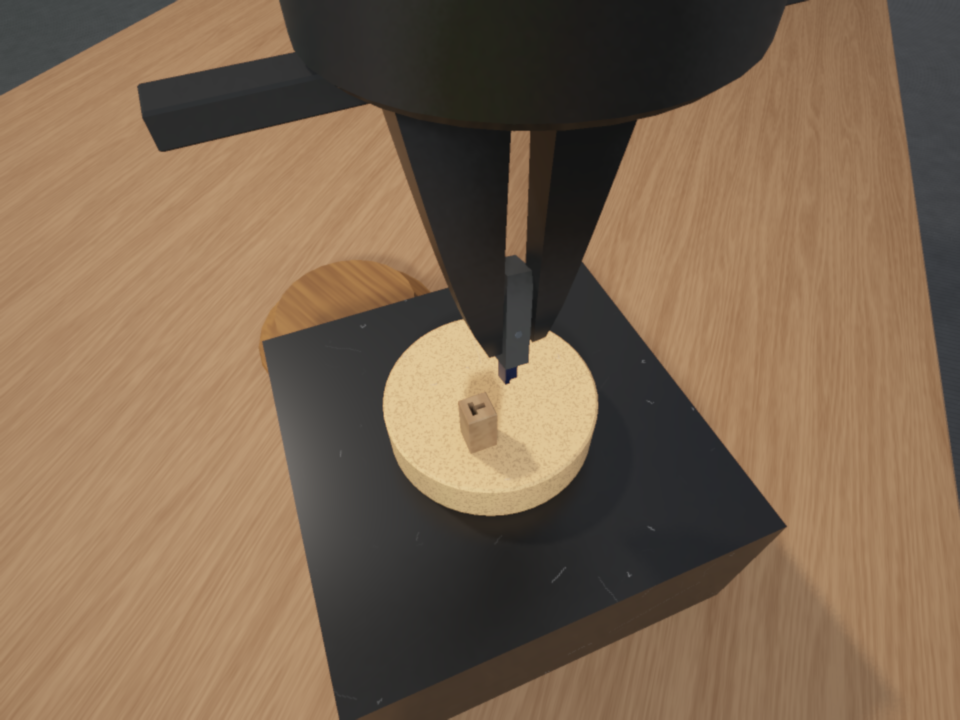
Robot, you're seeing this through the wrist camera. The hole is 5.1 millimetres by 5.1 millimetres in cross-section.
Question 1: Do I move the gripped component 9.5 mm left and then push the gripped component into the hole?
Not yet. Swing the gripped component's top 15° to the near side, pivoting on its bottom. Twist it 3° clockwise, as seen from its top. Then make that move, and slide it straight in.
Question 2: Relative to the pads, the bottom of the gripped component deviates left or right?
left
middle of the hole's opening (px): (477, 407)
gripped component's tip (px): (508, 378)
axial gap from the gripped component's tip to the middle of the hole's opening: 14.7 mm
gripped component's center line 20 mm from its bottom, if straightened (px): (510, 333)
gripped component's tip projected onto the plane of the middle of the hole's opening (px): (507, 406)
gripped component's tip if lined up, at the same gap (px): (476, 379)
